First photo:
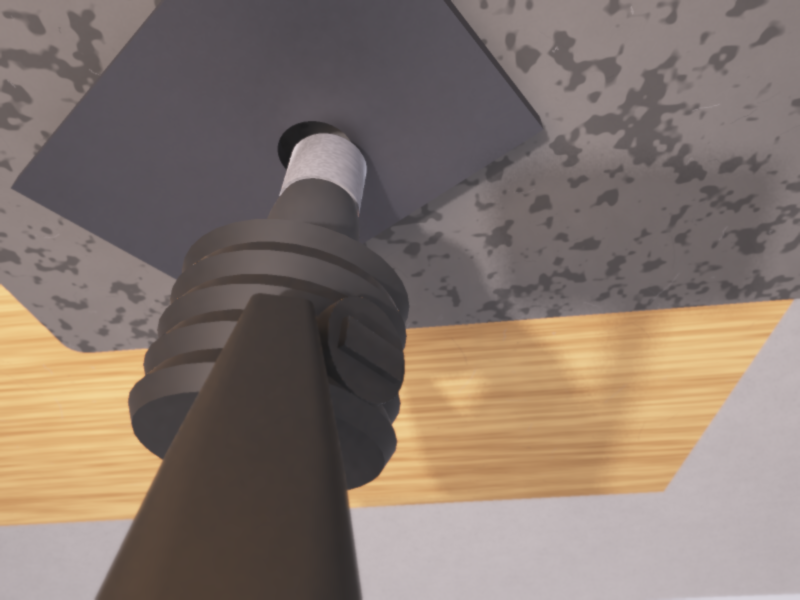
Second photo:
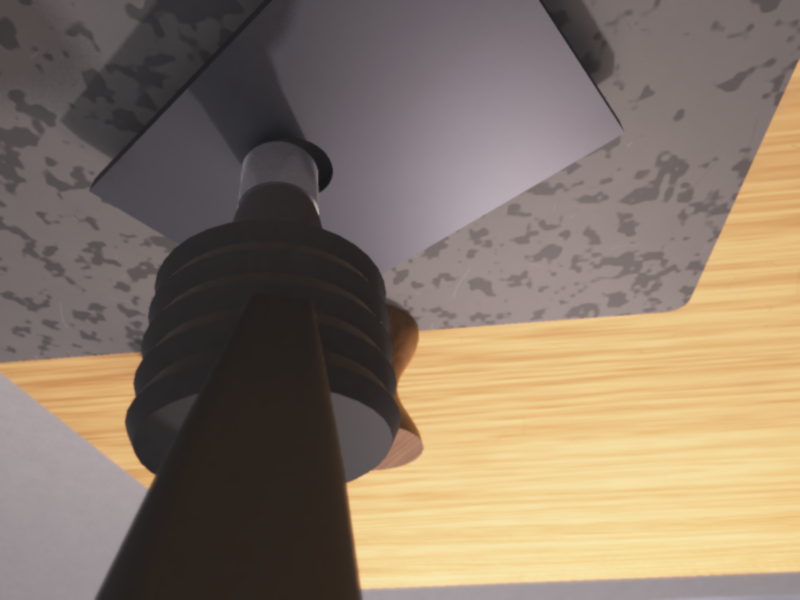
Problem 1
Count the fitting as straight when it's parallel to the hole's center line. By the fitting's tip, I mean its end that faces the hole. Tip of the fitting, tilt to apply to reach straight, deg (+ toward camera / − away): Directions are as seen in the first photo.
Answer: -2.0°
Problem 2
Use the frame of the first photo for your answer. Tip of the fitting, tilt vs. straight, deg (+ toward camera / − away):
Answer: 2.0°
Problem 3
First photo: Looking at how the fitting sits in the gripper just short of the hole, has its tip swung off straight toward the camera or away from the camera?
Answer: Its tip has swung 2.0° toward the camera.
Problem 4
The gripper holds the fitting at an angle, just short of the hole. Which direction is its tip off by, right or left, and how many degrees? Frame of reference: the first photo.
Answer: Right, 5.0 degrees
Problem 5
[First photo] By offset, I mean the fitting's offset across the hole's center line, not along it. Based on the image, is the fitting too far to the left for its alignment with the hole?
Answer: No
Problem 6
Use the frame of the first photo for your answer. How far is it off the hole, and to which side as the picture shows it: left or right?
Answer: 3.8 mm to the right
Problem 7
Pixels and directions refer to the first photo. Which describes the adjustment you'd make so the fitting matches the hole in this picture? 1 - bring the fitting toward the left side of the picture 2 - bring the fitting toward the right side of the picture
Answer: 1
